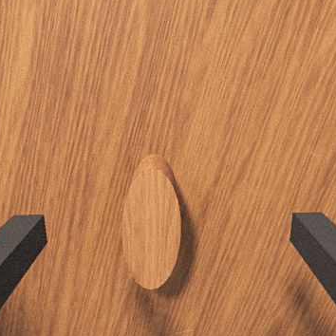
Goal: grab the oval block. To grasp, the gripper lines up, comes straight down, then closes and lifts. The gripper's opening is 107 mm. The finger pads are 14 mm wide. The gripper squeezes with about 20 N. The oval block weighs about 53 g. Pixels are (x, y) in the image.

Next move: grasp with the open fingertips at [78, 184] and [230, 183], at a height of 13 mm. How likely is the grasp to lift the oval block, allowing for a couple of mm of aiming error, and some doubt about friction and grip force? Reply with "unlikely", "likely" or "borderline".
likely
